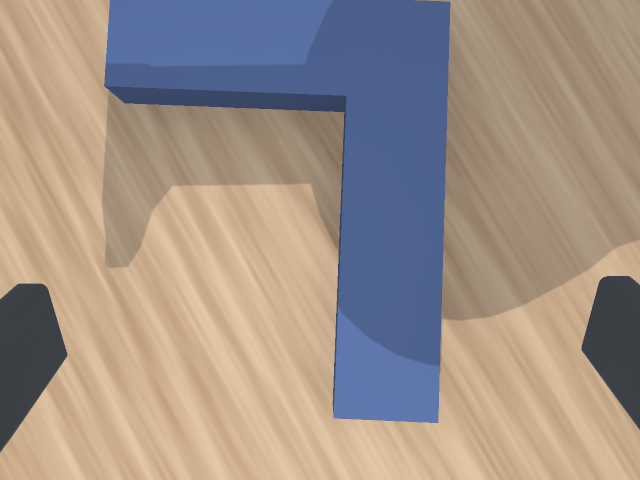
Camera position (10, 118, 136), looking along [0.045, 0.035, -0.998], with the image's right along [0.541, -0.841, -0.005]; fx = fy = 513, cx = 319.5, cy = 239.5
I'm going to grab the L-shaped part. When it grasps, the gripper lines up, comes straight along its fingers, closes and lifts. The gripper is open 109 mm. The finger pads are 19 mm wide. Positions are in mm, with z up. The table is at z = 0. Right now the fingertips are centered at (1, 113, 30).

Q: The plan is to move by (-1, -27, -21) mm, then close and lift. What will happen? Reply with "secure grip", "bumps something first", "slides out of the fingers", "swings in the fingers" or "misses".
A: secure grip
